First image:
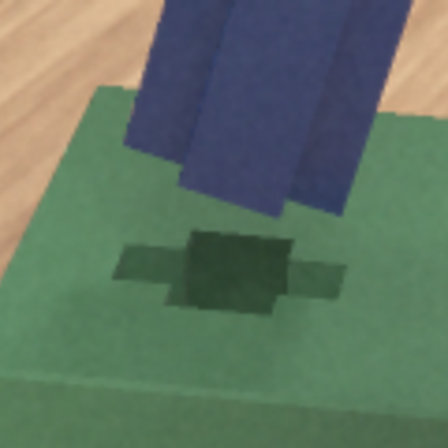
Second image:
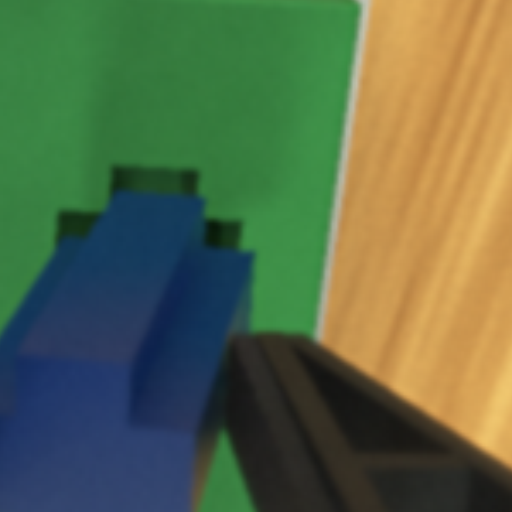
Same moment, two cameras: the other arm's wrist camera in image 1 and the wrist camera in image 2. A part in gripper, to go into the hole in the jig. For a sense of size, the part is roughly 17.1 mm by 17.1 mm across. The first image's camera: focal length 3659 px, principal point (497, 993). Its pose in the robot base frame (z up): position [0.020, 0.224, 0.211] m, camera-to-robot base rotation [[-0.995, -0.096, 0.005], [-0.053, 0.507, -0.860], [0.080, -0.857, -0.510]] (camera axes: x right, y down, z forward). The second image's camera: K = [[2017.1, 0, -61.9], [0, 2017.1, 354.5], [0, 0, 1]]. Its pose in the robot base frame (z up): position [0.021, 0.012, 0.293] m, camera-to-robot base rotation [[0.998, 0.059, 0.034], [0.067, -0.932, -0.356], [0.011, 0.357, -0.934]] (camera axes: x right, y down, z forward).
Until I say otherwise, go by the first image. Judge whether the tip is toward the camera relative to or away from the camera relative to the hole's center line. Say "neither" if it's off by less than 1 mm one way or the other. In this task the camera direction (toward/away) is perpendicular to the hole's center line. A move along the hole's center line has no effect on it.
neither
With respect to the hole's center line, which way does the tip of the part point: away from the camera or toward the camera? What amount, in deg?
away, 2°
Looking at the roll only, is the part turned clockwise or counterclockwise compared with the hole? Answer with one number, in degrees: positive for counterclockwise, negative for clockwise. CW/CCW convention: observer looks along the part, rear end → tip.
+3
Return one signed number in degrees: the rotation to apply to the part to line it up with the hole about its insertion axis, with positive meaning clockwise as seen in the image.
3
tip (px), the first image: (235, 164)
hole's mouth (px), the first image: (230, 271)
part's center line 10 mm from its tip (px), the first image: (274, 41)
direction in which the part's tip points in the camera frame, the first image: [-0.33, 0.80, 0.50]
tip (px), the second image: (156, 286)
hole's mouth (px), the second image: (146, 256)
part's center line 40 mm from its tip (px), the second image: (78, 453)
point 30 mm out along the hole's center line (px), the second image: (186, 374)
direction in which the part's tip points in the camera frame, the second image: [0.24, -0.33, 0.91]
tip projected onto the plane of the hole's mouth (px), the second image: (146, 256)
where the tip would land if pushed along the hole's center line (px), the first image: (230, 271)
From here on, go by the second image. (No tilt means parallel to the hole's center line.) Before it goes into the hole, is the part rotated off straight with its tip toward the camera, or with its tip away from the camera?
It's rotated with its tip away from the camera.
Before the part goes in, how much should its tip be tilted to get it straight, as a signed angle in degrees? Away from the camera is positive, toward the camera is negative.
-6°
